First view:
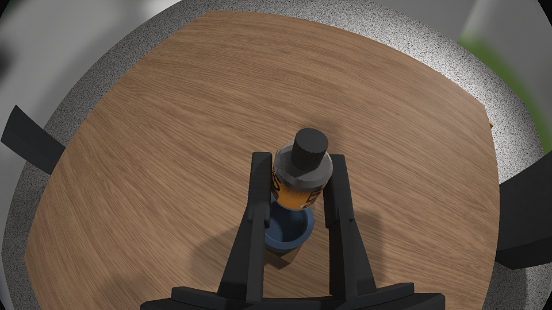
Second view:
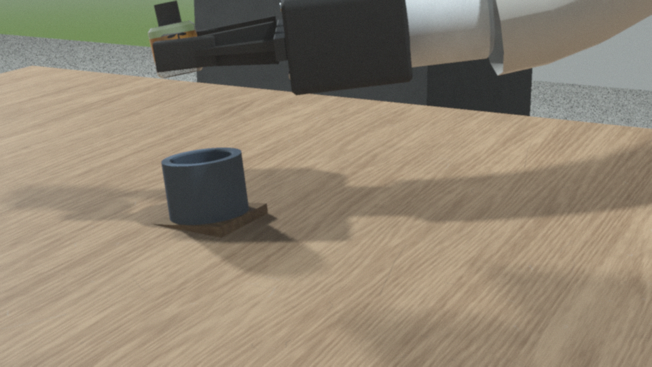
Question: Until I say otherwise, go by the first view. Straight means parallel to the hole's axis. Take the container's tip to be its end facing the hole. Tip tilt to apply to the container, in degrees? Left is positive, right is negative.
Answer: -3°
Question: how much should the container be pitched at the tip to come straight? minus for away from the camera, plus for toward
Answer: -6°
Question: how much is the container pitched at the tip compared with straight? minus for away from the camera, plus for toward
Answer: +6°
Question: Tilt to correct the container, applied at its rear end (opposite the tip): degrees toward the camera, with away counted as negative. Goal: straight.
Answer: 6°
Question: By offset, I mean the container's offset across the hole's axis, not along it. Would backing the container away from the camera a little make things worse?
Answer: Yes
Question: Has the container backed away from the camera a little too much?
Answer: Yes
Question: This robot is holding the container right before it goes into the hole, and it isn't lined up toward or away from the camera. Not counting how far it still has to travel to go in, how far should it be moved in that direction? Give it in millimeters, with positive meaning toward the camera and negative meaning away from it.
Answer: +5.2 mm
